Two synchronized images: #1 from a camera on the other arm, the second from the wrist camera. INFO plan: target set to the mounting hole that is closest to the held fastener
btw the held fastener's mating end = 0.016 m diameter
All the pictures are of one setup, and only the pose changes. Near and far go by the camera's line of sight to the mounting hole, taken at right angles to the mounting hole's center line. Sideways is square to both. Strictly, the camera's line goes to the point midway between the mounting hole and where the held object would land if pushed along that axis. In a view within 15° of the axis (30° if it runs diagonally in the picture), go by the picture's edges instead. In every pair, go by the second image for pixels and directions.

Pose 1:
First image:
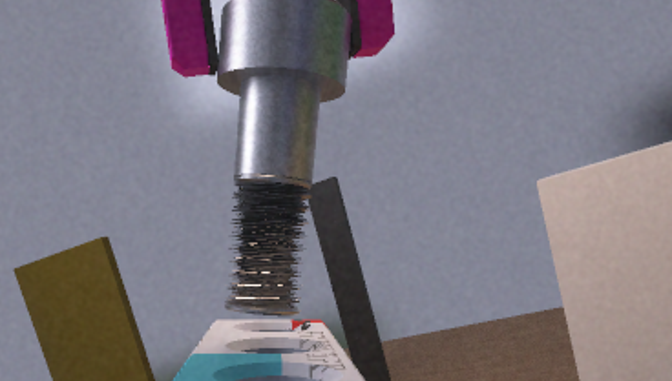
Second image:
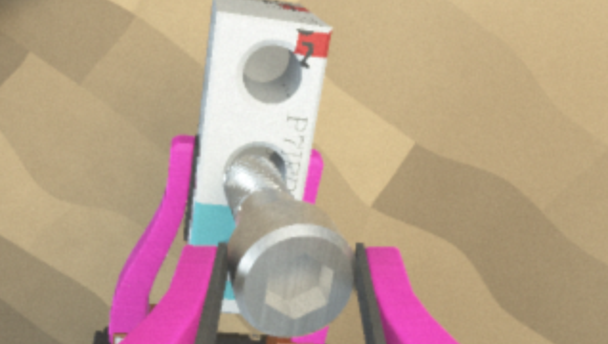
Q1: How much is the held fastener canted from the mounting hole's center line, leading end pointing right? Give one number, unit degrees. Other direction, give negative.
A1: -5.3
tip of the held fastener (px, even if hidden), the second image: (251, 181)
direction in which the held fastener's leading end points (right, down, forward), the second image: [-0.22, -0.33, 0.92]

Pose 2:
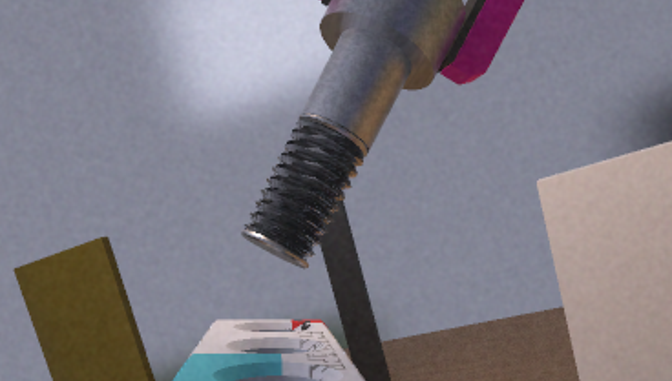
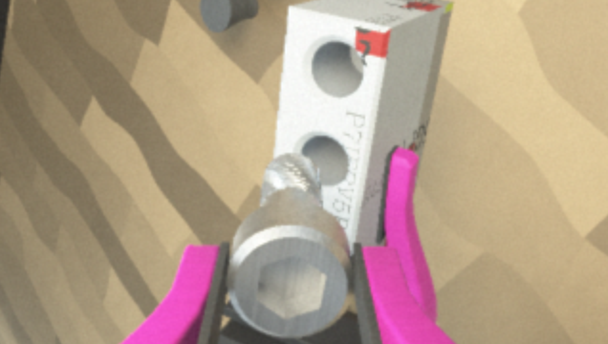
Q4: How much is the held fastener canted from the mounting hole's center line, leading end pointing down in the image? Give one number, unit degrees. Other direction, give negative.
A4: -17.2
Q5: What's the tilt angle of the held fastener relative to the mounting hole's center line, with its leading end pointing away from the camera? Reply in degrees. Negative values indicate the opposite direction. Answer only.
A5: +22.5
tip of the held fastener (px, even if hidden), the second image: (291, 178)
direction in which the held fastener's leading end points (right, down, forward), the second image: [0.01, -0.35, 0.94]

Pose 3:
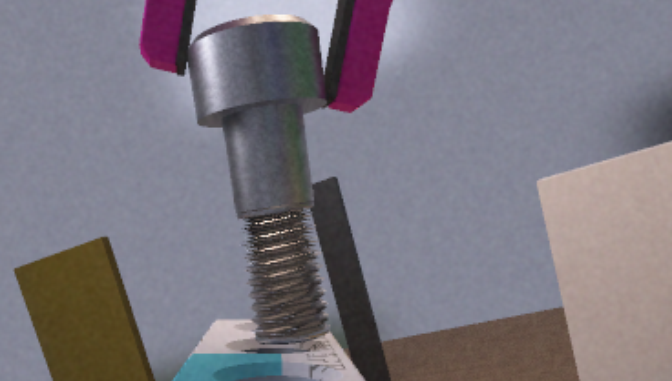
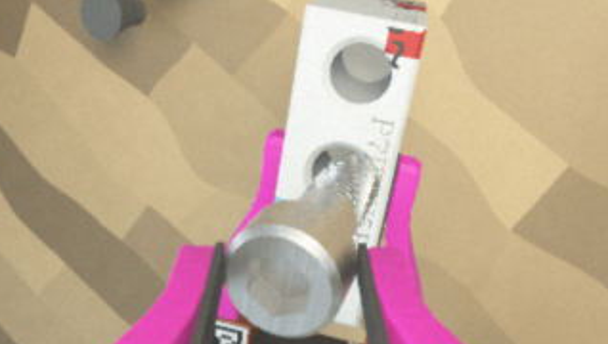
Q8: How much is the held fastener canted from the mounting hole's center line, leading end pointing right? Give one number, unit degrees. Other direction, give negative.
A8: +7.7
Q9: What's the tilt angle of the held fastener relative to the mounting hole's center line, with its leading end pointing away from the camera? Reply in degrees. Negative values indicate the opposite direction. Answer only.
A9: -3.2
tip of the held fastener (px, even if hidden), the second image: (352, 180)
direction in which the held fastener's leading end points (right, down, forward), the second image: [0.33, -0.34, 0.88]

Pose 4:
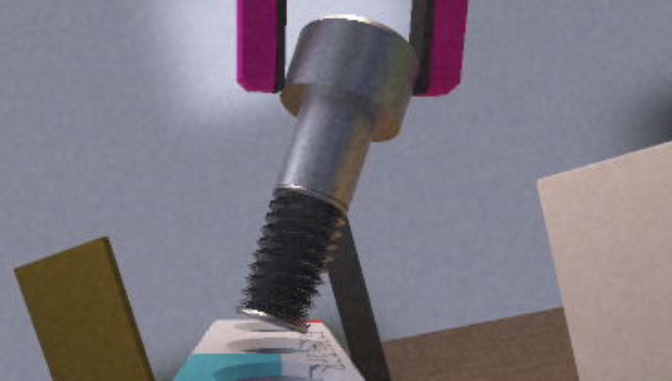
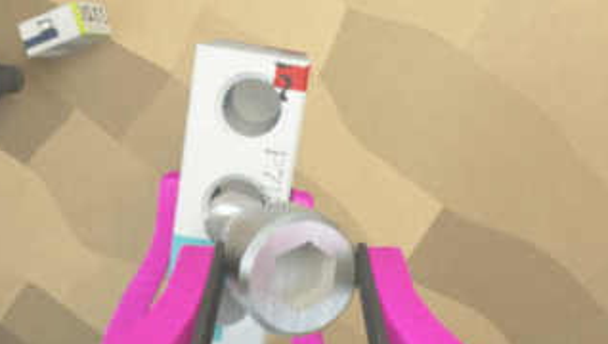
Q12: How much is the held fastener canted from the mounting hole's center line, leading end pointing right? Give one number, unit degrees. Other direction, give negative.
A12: -16.9
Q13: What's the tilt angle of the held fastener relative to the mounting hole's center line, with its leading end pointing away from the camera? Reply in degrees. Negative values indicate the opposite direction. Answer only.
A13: +11.2
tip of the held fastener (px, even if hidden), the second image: (231, 219)
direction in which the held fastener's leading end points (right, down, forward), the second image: [-0.33, -0.11, 0.94]

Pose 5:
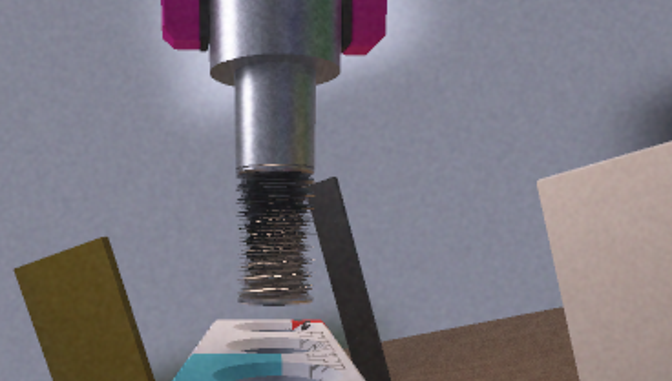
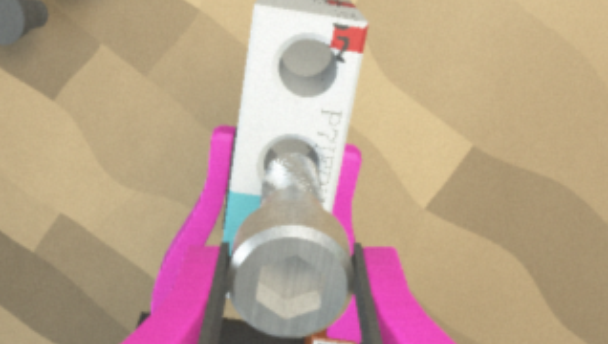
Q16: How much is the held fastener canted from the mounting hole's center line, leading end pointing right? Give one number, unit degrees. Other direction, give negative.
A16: 0.0
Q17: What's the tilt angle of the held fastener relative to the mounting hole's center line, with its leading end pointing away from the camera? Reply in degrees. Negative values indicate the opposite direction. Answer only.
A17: 0.0
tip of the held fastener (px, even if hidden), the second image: (291, 178)
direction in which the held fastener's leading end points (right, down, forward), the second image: [0.01, -0.35, 0.94]
